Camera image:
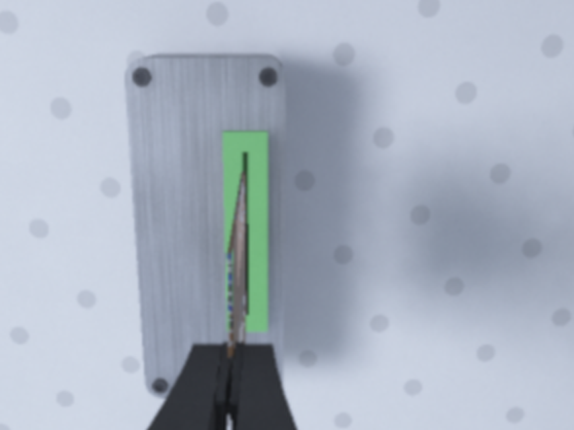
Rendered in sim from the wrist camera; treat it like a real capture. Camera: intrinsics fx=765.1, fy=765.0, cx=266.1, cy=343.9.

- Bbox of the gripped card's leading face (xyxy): [241, 175, 246, 340]

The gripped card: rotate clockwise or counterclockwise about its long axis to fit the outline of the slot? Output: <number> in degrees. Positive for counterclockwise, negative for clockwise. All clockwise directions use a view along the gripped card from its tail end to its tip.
0

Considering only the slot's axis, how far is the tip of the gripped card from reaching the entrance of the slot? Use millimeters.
Can't tell exactly from nearly end-on: probably 19 to 45 mm. A side view would help.

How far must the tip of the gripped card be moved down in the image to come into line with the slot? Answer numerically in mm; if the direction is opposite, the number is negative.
-1.6
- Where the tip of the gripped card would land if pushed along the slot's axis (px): x=245, y=241
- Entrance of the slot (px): x=246, y=237
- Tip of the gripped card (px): x=243, y=261
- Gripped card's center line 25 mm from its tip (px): x=241, y=288
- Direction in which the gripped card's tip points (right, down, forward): [0.00, -0.39, 0.92]

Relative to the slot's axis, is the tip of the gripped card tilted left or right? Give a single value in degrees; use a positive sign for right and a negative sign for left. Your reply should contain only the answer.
0
